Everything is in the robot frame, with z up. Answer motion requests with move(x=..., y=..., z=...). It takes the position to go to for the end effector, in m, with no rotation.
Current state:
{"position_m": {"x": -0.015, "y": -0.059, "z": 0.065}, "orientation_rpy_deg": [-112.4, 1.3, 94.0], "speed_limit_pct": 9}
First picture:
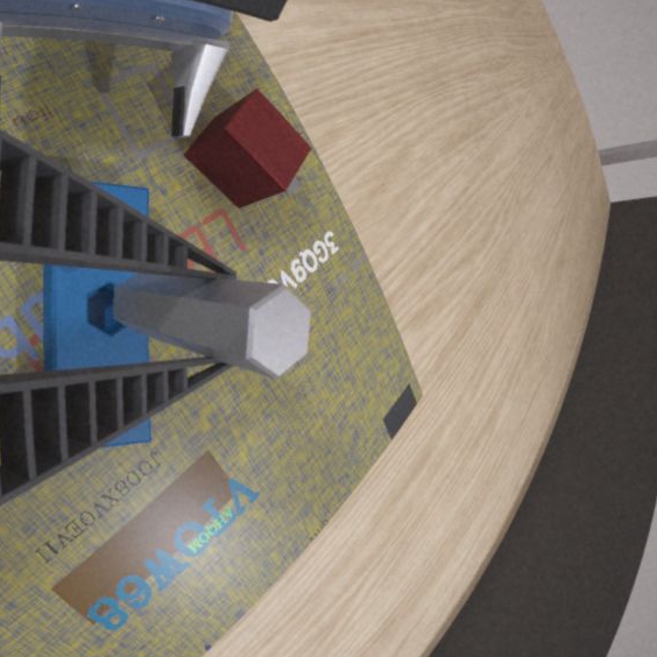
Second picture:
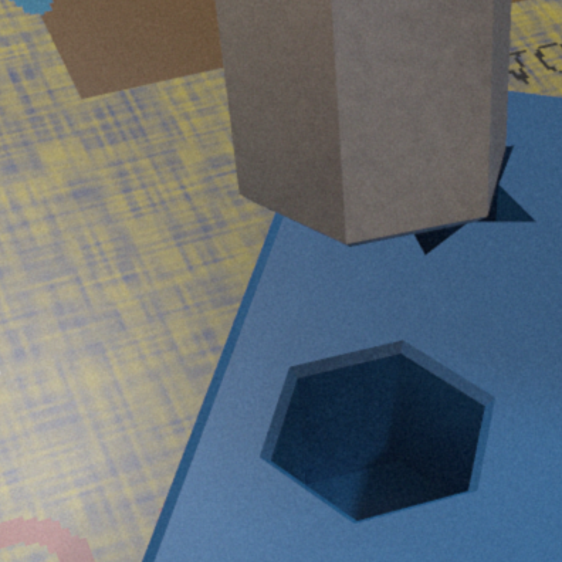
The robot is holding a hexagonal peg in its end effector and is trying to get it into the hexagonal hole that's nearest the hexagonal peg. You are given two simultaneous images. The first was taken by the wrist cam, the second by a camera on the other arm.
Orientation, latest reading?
[-112.4, 1.3, 94.0]

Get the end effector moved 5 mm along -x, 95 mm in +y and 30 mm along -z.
move(x=-0.020, y=0.036, z=0.035)
